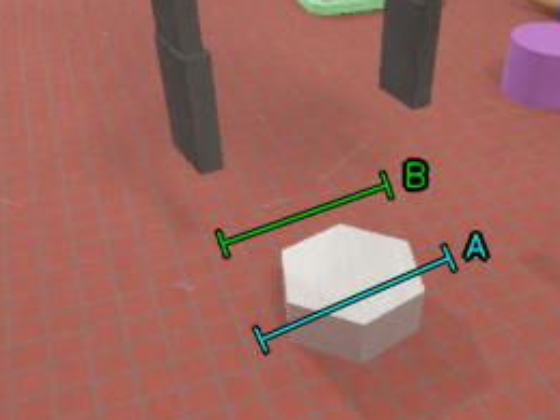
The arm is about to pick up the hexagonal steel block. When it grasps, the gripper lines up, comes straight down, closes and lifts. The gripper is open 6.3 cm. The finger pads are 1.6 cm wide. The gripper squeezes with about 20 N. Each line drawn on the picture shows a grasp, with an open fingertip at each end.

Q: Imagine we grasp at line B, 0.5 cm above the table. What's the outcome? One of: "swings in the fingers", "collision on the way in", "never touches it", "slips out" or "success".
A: never touches it
